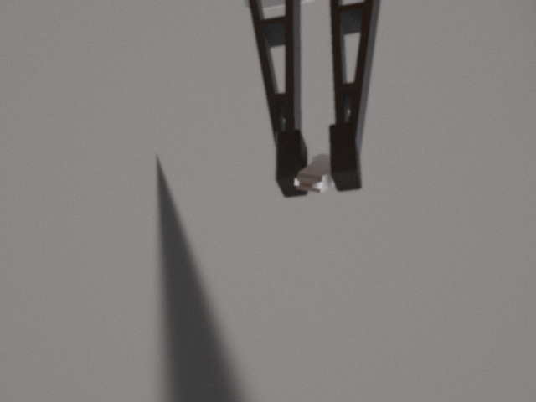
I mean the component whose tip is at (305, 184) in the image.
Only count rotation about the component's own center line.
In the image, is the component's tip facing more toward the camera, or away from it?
Toward

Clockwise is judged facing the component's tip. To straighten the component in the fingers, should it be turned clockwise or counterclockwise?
Counterclockwise
